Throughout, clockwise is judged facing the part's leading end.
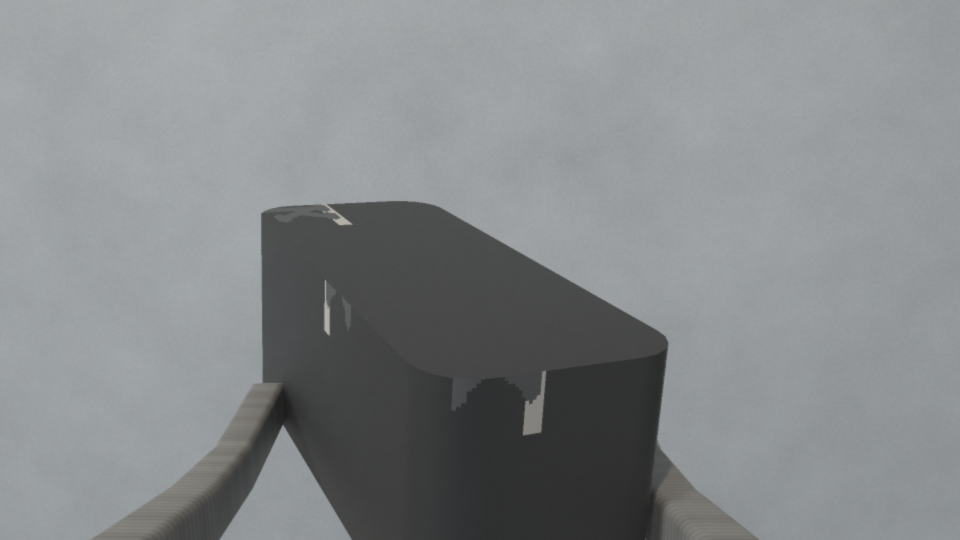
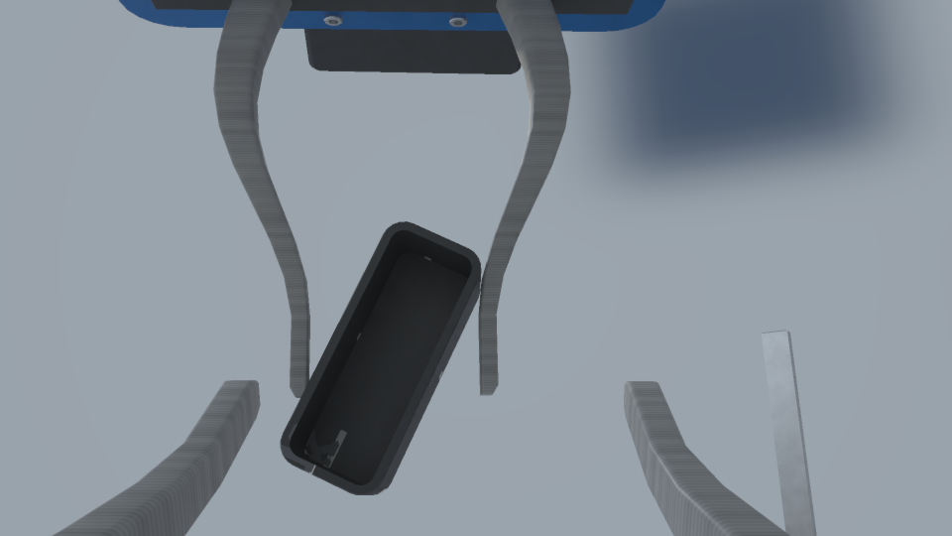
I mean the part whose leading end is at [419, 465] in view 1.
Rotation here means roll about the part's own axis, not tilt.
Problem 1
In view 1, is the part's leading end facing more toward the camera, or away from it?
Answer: away

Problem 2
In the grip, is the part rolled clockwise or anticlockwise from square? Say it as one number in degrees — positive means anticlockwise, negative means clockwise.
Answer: -26
